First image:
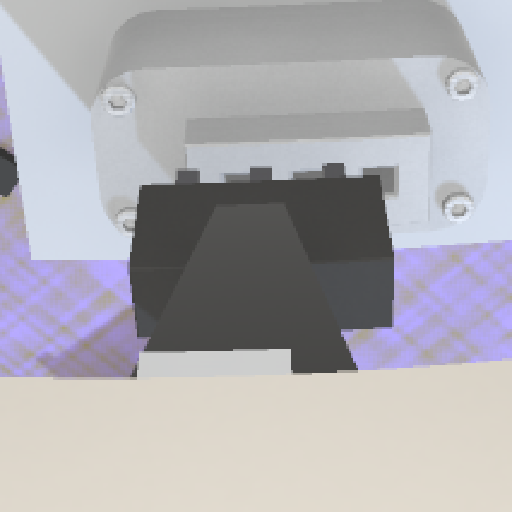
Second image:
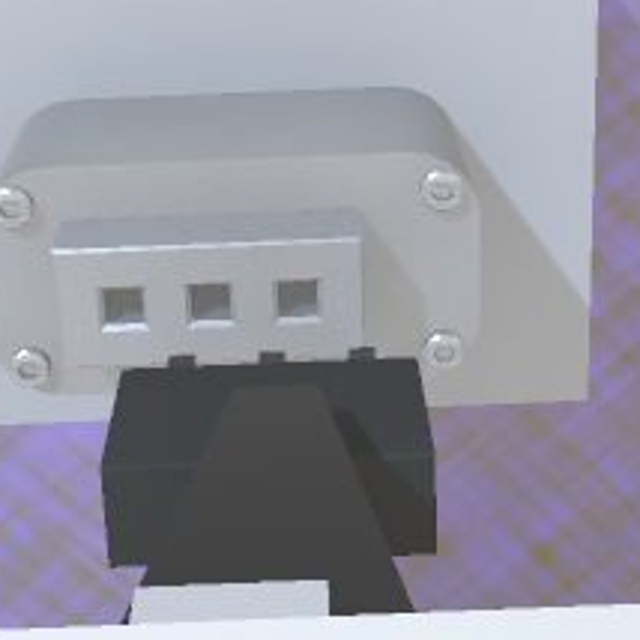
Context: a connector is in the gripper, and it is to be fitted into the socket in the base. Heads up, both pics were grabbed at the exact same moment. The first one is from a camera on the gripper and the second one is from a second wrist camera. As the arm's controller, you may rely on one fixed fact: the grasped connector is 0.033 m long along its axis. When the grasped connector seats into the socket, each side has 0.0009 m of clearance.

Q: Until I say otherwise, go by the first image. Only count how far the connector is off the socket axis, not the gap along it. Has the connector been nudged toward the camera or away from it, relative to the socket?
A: Toward it

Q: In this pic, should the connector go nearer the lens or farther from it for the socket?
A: Farther

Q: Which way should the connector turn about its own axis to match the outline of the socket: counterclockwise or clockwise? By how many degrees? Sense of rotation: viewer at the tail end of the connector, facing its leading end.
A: 0°

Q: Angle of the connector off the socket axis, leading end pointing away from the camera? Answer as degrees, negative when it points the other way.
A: -2

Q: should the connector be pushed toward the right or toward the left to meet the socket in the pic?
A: toward the right

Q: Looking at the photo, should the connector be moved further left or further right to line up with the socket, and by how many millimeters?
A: Further right, 8.2 mm

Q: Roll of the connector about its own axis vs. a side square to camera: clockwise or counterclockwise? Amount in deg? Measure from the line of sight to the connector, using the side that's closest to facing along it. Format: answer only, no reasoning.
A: 2° counterclockwise

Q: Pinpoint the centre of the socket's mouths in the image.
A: (309, 186)

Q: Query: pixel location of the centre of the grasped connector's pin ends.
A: (260, 176)

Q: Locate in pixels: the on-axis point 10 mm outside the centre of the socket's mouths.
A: (312, 217)

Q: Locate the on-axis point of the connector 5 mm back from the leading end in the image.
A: (261, 192)

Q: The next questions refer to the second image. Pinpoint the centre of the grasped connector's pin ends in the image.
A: (272, 363)

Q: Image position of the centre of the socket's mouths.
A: (210, 305)

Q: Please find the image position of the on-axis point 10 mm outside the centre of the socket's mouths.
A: (206, 343)

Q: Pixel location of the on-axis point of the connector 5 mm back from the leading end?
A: (272, 382)

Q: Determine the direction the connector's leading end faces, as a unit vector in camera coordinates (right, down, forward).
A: [-0.01, -0.27, 0.96]

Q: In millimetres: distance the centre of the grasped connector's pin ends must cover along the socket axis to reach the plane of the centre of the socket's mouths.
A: 5.7 mm

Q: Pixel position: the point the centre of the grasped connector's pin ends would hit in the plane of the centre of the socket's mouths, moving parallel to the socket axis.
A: (272, 341)

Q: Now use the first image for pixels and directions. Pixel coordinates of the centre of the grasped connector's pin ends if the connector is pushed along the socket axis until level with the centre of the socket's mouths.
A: (260, 159)

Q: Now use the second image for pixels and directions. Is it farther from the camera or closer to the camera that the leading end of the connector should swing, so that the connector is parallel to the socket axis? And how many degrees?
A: 2° closer
